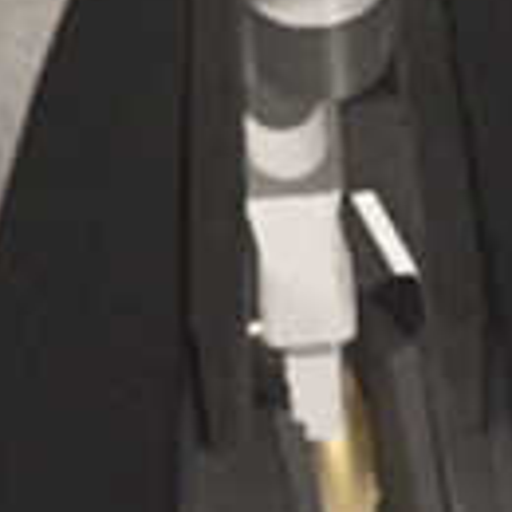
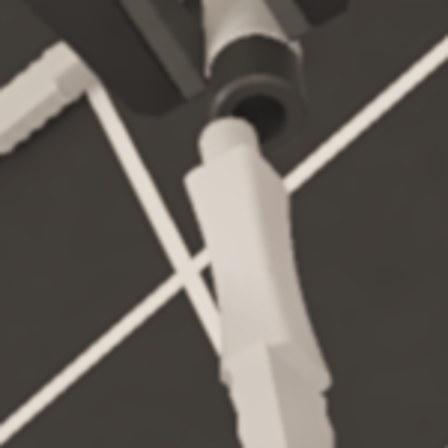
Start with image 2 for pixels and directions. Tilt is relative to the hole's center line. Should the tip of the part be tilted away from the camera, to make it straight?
Yes

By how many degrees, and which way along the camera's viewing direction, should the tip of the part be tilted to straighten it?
8° away from the camera

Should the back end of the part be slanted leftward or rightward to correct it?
It should be slanted leftward.

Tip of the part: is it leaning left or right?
Left.

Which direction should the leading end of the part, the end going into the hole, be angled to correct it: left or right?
right

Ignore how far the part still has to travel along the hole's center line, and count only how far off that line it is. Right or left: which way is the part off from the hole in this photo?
It's off to the left.

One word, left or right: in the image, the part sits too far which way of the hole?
left
